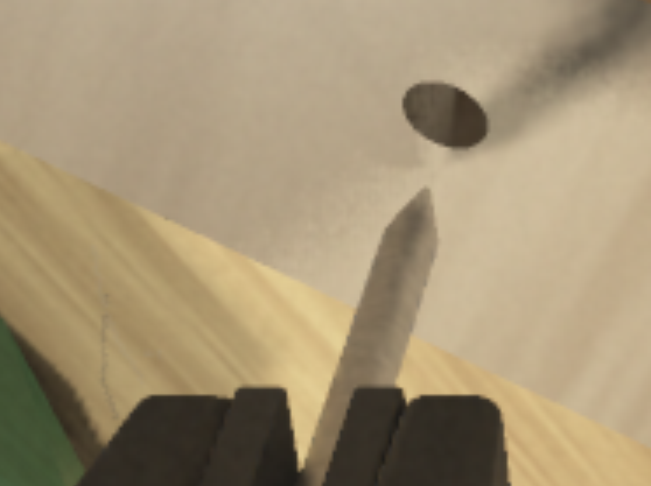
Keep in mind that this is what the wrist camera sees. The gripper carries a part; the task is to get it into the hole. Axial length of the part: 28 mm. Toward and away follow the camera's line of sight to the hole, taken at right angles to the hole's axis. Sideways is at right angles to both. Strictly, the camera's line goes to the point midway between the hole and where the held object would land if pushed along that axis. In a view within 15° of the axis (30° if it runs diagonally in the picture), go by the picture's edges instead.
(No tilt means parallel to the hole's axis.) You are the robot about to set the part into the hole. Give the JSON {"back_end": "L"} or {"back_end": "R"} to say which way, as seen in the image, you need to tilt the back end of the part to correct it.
{"back_end": "L"}
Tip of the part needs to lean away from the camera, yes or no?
No
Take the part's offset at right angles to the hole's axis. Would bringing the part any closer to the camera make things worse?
No
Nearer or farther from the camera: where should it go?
nearer
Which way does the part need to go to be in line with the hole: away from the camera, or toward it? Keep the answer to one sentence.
It needs to go toward the camera.
